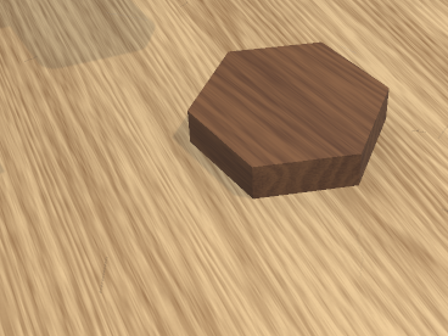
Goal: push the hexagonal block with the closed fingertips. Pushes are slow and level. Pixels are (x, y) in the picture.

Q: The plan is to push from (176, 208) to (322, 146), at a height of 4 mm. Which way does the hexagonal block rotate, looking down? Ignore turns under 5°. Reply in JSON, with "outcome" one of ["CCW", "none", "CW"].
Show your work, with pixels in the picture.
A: In the picture, it goes mostly right.
The center of mass is at (289, 114). Projected to the push's height, it's at (289, 122).
The push's line passes below the center of mass.
Pushing right, below the center of mass, turns it counterclockwise.
Answer: {"outcome": "CCW"}
